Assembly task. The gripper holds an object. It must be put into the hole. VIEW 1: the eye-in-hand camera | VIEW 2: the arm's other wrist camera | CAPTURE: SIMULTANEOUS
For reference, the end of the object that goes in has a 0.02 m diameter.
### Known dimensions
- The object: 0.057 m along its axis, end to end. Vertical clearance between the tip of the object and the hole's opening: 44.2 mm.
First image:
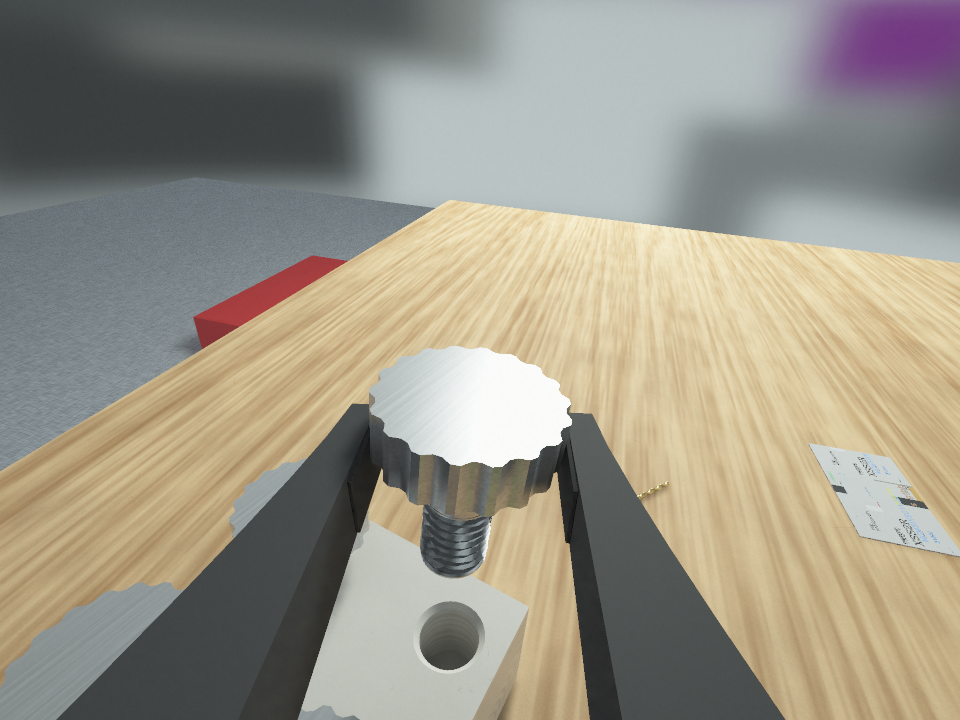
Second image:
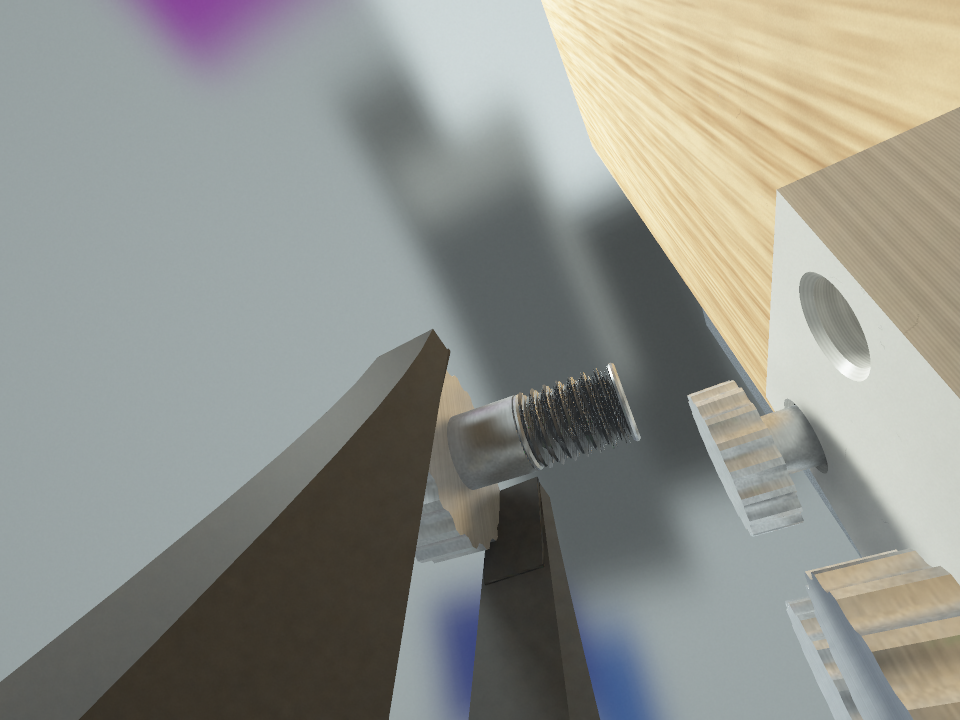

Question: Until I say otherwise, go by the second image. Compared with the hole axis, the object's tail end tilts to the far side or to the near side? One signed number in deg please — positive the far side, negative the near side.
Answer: -2

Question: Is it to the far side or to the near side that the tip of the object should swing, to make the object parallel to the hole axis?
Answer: Near side

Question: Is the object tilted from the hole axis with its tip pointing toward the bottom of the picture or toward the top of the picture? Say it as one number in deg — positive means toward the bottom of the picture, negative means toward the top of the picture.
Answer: +3

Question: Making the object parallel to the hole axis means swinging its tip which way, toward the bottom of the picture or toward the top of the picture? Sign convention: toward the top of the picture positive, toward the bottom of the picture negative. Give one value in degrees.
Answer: +3
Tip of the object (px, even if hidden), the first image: x=452, y=550
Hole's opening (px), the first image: x=449, y=635
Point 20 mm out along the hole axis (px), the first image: x=450, y=600
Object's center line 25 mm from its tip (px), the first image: x=460, y=491
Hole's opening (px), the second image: x=831, y=326
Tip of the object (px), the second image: x=627, y=400
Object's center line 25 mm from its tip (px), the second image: x=527, y=432
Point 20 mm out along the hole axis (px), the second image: x=733, y=362
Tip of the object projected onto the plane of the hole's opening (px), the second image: x=830, y=325
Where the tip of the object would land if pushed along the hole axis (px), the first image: x=449, y=634

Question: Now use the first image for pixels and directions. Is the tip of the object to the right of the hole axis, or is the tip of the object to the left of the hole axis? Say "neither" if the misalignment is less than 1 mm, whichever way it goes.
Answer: neither
